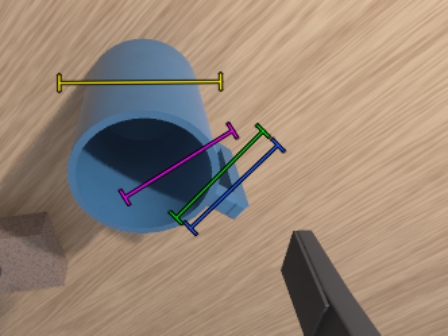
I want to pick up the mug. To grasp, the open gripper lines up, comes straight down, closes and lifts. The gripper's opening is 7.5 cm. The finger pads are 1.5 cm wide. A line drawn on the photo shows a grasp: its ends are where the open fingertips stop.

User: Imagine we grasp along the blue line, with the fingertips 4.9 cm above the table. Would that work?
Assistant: Yes
